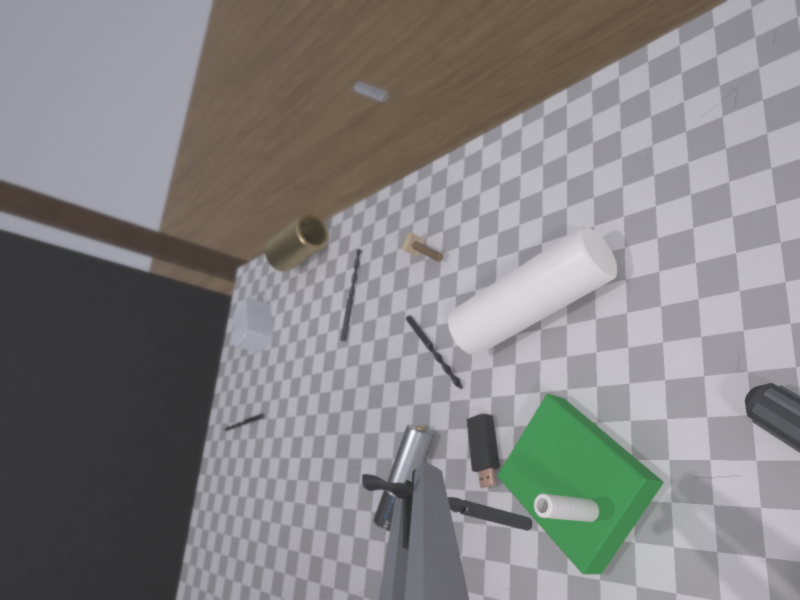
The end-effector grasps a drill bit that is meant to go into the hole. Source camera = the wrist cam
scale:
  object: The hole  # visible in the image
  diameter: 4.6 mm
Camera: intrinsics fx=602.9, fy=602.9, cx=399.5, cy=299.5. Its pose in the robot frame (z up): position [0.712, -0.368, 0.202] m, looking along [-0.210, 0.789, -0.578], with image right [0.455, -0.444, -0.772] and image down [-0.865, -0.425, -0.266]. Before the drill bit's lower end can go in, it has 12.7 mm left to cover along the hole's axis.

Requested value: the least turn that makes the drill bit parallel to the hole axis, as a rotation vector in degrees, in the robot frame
[4, -5, 0]
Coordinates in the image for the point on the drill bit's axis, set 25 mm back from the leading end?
(469, 508)
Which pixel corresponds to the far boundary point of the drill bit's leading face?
(523, 523)
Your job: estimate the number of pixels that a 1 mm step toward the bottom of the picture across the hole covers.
3.3
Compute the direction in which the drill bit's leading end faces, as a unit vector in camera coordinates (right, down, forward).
[0.76, 0.37, 0.53]
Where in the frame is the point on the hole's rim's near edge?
(548, 505)
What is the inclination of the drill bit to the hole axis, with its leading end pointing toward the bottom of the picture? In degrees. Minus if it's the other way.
6
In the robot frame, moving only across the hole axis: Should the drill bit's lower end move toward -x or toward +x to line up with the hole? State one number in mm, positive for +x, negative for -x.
2
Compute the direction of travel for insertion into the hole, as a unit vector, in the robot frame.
[0.00, 0.00, -1.00]
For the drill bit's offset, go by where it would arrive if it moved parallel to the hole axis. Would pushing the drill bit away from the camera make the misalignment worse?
No
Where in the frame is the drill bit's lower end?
(528, 524)
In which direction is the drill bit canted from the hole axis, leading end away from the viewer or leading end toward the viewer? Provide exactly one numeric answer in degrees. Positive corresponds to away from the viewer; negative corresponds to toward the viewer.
-1
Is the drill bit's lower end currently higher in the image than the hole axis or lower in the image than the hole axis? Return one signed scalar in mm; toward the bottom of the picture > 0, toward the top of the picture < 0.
6
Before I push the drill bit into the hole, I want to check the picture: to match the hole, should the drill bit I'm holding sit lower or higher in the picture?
higher
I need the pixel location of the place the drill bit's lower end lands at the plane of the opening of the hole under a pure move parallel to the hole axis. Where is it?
(554, 526)
